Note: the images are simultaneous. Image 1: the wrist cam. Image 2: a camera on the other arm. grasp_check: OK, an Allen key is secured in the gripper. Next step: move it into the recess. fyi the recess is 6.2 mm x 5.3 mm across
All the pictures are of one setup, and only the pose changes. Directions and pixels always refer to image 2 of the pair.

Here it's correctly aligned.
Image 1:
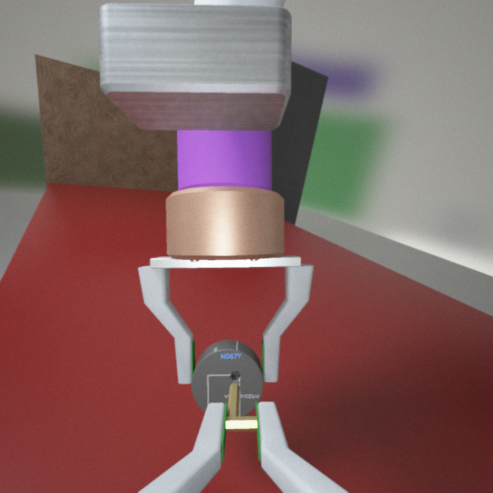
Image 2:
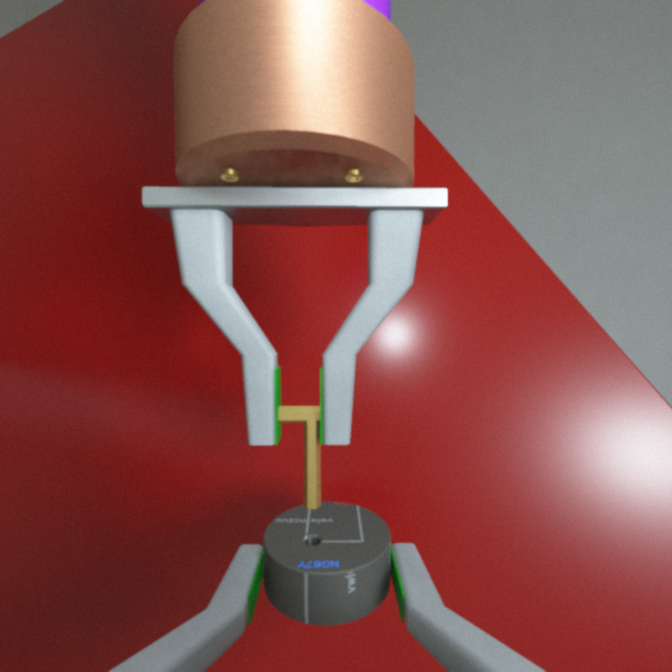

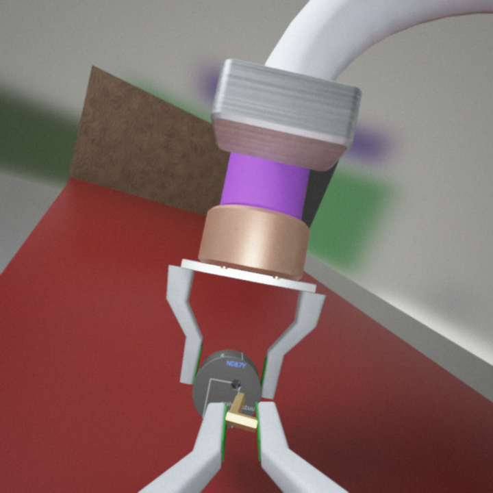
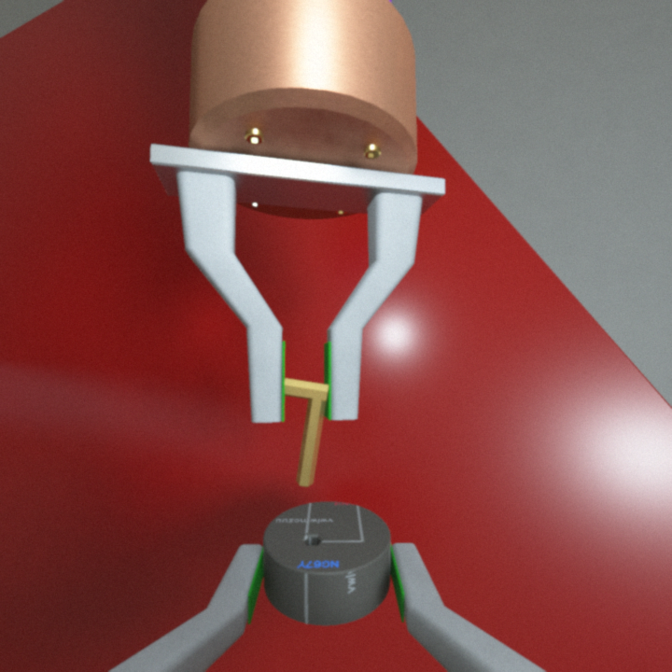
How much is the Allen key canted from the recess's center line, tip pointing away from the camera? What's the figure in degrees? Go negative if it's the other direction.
7.2
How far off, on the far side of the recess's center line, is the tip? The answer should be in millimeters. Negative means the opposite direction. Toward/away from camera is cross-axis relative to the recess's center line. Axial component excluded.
-1.9
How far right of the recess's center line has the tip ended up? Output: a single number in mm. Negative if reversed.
-2.6
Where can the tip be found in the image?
(304, 482)
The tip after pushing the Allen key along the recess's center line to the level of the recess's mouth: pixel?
(304, 543)
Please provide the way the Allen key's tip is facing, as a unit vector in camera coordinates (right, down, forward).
[-0.16, 0.98, 0.15]

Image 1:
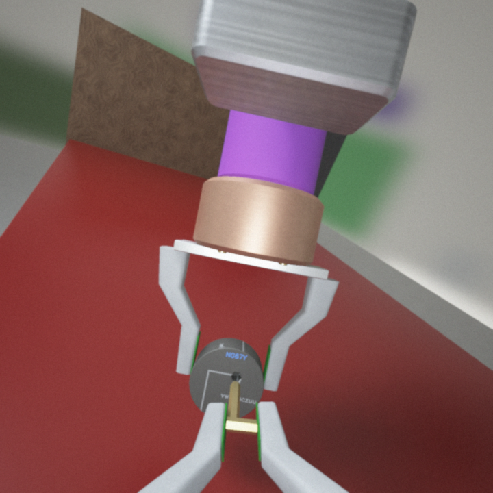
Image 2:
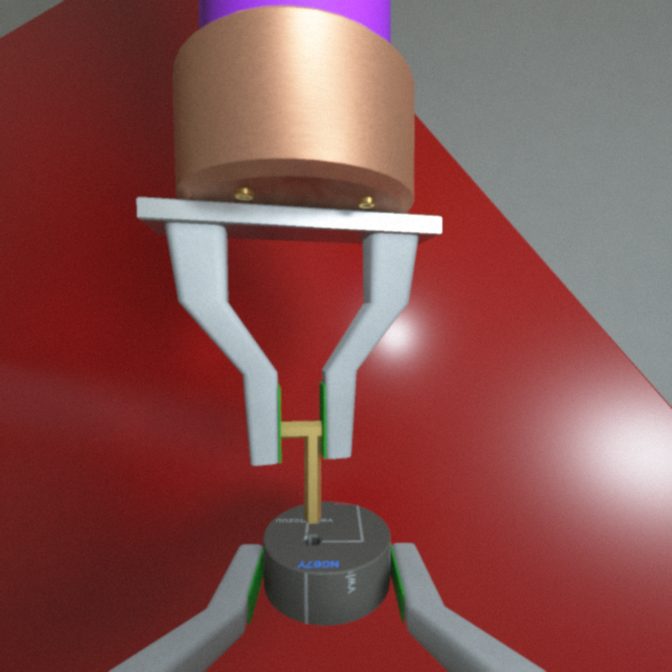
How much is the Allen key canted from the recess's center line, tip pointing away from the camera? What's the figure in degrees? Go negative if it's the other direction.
-1.0
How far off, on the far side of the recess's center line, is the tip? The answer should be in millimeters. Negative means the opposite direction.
1.5
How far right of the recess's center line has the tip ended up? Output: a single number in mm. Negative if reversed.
0.1
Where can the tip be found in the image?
(312, 520)
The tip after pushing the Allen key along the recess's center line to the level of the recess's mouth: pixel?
(312, 537)
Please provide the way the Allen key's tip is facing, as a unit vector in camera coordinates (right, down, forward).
[0.00, 1.00, 0.02]
